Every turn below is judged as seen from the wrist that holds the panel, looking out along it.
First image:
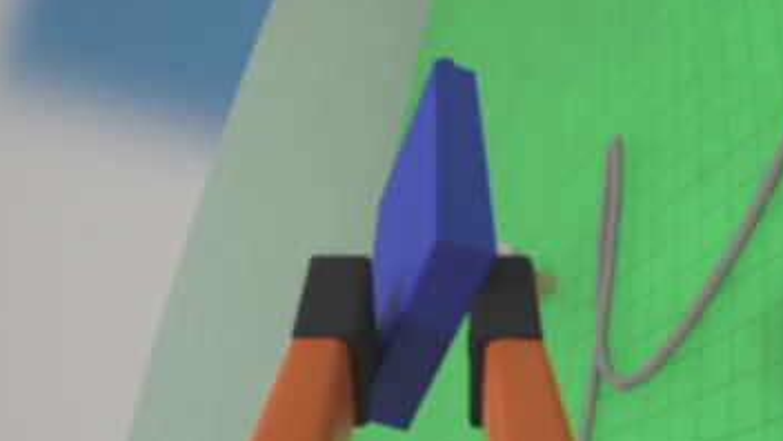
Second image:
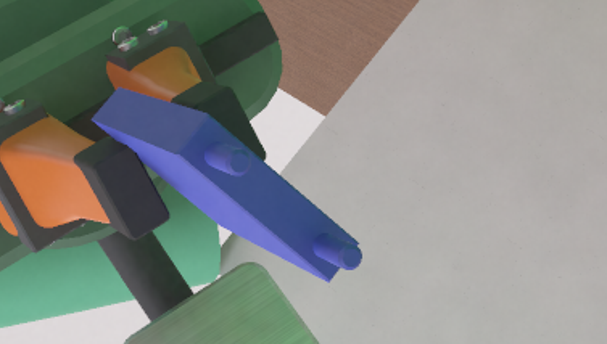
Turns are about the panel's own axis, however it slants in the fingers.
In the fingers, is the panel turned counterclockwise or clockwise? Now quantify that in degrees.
clockwise, 20.6°
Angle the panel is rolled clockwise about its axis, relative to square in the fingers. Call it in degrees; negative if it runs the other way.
+20.6
